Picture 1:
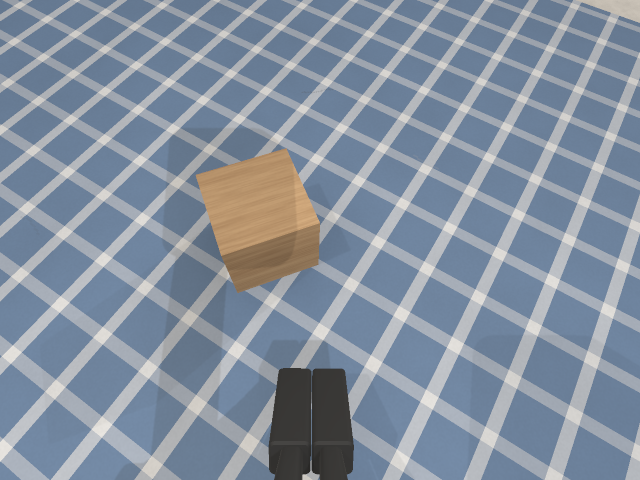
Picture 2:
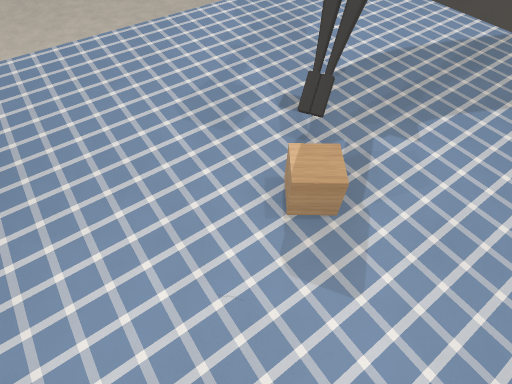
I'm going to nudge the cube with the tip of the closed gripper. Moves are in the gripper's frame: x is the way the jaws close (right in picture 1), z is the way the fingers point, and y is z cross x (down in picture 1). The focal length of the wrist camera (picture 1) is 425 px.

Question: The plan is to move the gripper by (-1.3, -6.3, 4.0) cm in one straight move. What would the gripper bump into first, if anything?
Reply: The cube

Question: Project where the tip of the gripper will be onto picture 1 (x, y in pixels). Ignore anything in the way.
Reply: (272, 127)

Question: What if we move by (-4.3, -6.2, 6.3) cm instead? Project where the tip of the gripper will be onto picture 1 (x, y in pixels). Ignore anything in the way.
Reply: (193, 125)
